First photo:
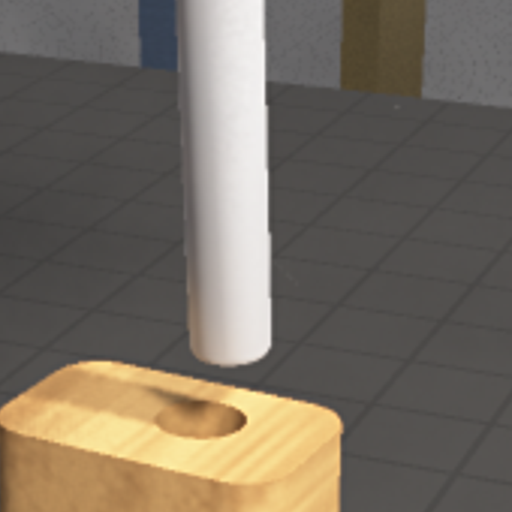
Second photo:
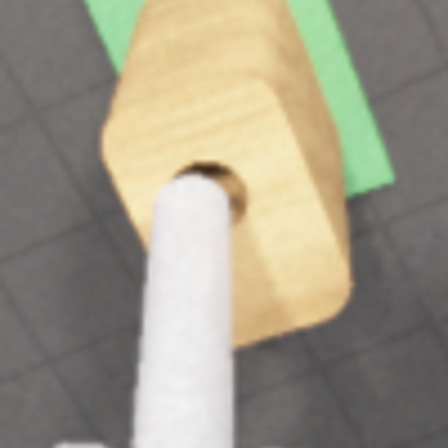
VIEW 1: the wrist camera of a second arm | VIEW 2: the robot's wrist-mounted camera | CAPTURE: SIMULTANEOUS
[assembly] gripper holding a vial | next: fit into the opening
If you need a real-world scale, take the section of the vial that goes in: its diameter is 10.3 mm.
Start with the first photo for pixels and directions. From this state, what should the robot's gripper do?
Tilt the vial's rear end 2° to the right, pivoting on its leading end. Move the vial 3.7 mm to the left and 1.8 mm further from the camera. Then slide it straight in.
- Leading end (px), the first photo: (230, 350)
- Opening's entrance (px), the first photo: (200, 419)
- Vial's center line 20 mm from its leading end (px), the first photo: (225, 200)
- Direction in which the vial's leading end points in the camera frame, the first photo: [0.05, 0.91, 0.42]
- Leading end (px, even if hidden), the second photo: (191, 207)
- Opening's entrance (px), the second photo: (207, 198)
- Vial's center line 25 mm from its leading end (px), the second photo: (188, 304)
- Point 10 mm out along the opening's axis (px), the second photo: (203, 231)
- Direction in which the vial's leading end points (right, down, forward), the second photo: [0.00, -0.42, 0.91]
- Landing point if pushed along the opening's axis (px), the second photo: (196, 173)
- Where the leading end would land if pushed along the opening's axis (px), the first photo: (229, 425)
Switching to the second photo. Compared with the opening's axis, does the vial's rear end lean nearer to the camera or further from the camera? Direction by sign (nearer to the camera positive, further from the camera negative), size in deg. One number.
0
